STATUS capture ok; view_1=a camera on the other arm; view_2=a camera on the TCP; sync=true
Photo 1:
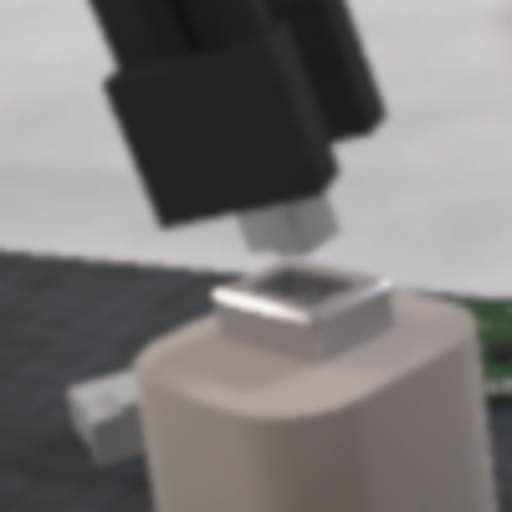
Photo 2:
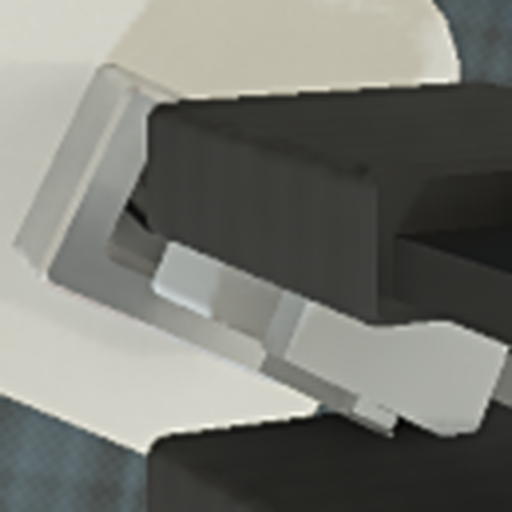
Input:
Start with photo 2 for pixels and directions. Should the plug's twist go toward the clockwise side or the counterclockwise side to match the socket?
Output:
counterclockwise
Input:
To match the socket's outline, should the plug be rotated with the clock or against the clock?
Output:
against
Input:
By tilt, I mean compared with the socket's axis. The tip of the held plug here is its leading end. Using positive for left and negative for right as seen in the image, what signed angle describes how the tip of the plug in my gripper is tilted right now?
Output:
12°
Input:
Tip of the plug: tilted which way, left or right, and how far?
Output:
12° to the left
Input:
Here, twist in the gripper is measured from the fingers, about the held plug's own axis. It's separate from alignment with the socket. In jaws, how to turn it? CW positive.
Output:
-27°
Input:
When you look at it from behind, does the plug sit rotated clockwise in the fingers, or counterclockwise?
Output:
clockwise
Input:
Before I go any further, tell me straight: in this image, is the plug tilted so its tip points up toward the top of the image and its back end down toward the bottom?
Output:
No
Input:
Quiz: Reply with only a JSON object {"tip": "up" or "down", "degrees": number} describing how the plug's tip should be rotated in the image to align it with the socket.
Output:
{"tip": "up", "degrees": 5}
